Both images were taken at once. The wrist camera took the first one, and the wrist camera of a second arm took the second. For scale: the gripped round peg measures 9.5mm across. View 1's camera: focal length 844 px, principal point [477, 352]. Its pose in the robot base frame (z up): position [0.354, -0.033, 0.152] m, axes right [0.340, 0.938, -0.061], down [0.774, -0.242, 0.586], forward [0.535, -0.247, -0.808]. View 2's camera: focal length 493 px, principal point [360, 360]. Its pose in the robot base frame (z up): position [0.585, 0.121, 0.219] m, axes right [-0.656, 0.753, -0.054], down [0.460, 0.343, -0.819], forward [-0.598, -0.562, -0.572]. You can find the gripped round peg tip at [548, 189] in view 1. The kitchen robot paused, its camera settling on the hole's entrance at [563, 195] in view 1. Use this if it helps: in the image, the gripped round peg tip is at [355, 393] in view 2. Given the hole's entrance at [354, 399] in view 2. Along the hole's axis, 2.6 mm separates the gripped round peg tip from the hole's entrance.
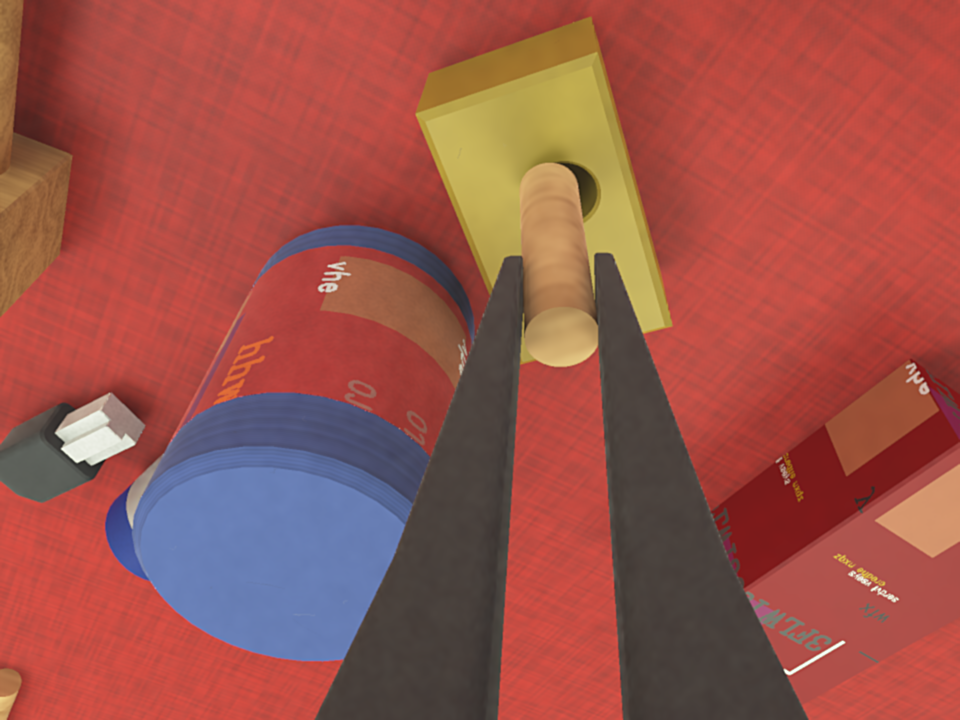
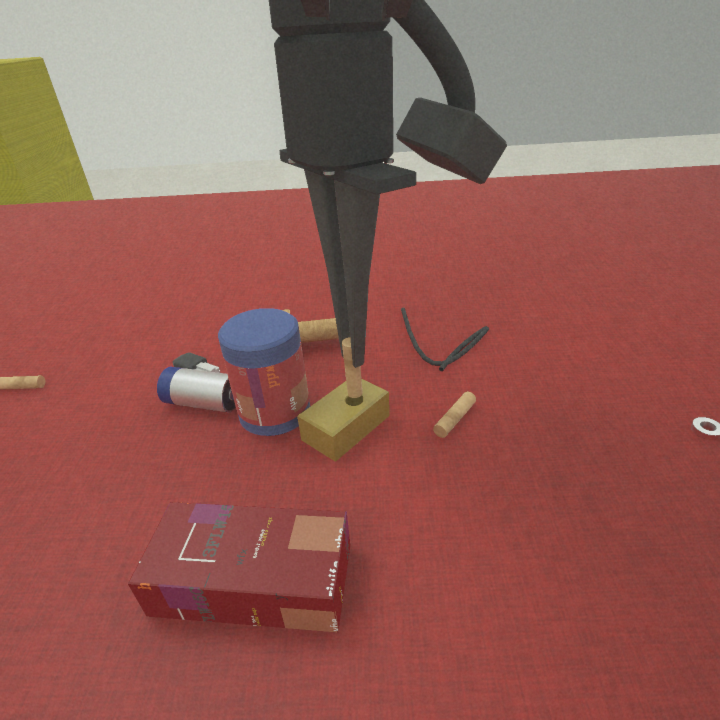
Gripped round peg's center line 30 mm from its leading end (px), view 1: [558, 293]
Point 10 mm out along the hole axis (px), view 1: [565, 223]
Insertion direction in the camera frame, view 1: [0.06, -0.59, 0.81]
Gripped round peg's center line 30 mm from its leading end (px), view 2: [351, 355]
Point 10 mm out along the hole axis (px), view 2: [353, 387]
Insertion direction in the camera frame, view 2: [0.05, 0.82, 0.57]
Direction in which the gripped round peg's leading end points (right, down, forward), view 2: [0.07, 0.79, 0.61]
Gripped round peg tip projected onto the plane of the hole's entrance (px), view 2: [355, 396]
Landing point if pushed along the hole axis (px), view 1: [548, 183]
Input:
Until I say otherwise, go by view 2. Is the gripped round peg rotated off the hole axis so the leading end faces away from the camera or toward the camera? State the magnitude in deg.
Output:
Away, 3 degrees
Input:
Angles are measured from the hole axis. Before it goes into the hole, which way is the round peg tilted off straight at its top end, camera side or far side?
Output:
Camera side
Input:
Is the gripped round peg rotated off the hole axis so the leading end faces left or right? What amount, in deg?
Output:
Right, 1 degree
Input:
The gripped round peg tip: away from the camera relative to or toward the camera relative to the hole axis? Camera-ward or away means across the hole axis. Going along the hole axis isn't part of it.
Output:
Away
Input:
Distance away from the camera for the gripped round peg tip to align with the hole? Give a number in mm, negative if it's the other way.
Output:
-3.4
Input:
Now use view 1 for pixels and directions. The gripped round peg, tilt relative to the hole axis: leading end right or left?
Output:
Left
